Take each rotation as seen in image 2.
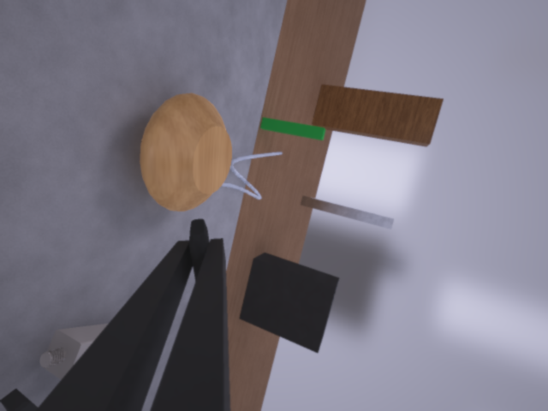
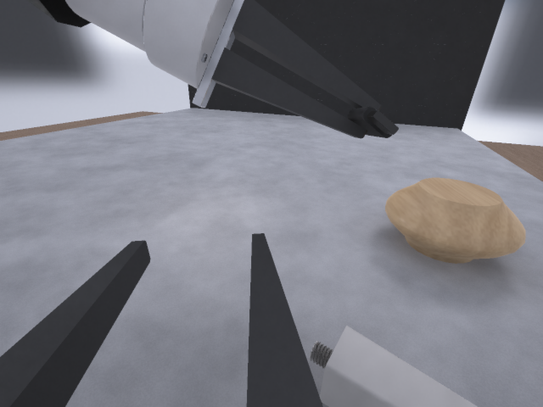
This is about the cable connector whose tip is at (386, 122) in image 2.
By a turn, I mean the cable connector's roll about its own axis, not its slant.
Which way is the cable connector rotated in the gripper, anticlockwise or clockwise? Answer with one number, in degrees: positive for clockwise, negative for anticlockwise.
10

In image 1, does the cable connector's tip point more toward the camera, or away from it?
away
